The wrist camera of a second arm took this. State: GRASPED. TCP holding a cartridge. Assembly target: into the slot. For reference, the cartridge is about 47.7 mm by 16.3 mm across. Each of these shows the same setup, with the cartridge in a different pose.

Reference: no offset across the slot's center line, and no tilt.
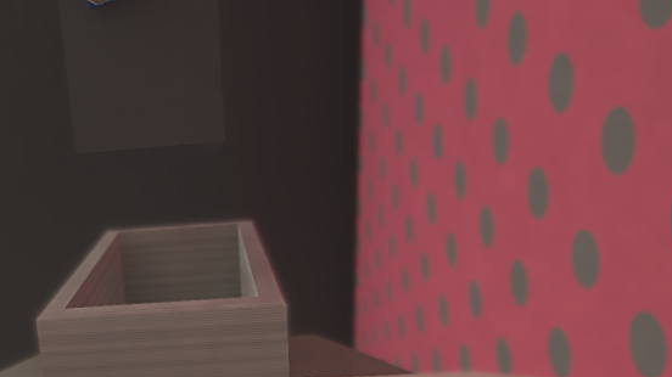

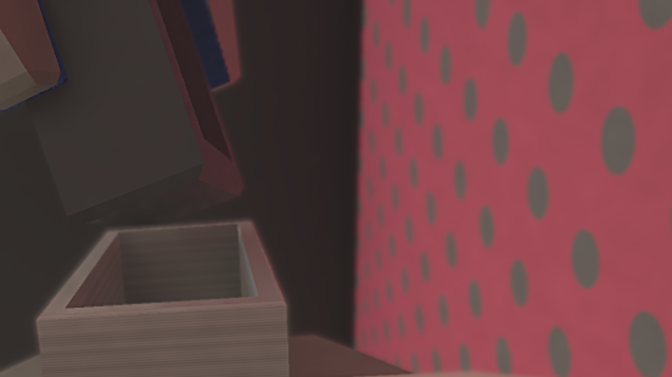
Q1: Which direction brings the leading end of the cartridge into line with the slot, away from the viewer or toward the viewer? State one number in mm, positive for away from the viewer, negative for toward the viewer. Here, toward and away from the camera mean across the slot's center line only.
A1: 2.4
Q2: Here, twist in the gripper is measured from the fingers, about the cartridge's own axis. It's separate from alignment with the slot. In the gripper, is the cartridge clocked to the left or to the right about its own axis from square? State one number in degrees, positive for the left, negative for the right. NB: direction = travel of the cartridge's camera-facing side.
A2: -16
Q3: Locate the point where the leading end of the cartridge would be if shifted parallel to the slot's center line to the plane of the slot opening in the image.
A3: (181, 258)

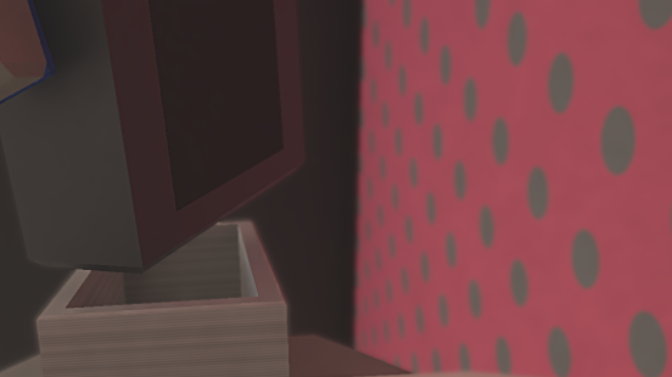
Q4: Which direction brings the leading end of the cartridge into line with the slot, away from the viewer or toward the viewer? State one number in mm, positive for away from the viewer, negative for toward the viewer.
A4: 4.4
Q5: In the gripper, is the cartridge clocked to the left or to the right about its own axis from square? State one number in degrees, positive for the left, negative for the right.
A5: 0
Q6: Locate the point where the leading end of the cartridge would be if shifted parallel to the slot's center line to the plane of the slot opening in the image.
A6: (190, 260)

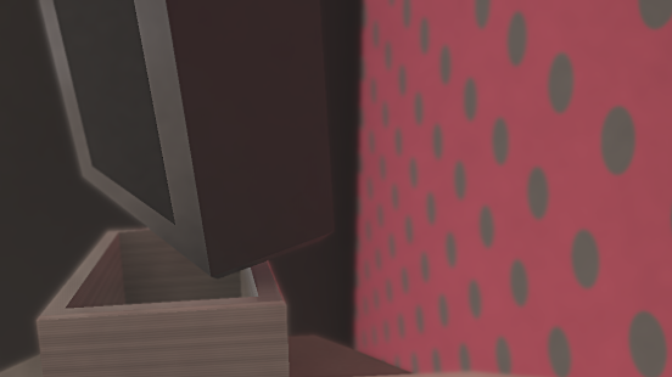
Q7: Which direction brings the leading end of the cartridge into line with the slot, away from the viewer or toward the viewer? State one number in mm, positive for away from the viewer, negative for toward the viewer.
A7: 1.3
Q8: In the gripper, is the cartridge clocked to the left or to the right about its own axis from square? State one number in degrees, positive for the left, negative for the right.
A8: -22
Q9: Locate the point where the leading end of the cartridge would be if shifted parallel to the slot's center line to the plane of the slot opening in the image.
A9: (191, 256)
